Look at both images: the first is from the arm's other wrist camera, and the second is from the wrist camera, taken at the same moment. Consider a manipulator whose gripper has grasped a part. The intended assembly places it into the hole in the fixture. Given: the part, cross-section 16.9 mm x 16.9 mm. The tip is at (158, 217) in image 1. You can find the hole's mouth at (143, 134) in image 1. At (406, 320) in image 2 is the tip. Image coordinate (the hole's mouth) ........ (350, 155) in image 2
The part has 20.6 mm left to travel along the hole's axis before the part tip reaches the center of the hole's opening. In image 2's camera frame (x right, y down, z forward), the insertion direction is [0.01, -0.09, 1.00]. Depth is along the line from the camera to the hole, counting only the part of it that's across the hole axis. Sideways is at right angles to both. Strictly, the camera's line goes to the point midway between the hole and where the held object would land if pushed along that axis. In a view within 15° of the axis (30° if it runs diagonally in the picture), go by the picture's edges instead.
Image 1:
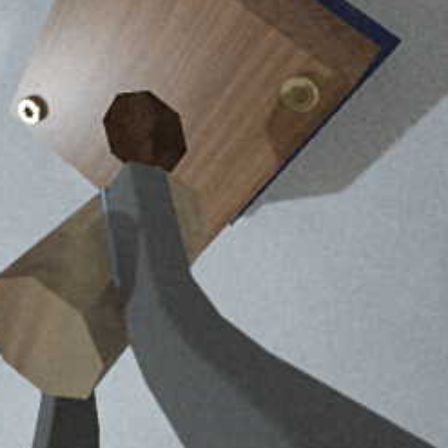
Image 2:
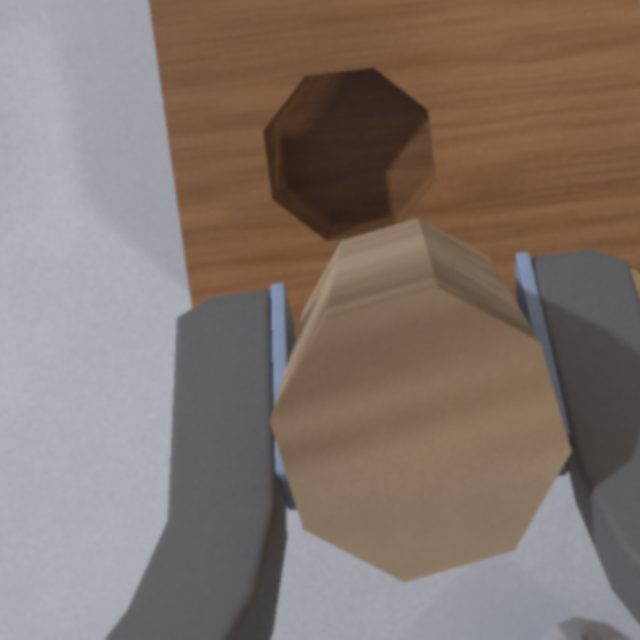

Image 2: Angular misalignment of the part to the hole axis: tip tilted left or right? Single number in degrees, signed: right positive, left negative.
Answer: -2
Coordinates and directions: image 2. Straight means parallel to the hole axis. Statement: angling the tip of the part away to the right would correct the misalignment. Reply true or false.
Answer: true
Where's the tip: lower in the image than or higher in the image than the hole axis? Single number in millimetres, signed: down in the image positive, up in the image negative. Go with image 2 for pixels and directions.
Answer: 13.0
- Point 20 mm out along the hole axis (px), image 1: (86, 178)
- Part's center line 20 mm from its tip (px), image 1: (92, 284)
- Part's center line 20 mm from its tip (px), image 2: (414, 382)
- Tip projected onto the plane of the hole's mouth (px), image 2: (407, 277)
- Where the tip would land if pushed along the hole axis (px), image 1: (210, 165)
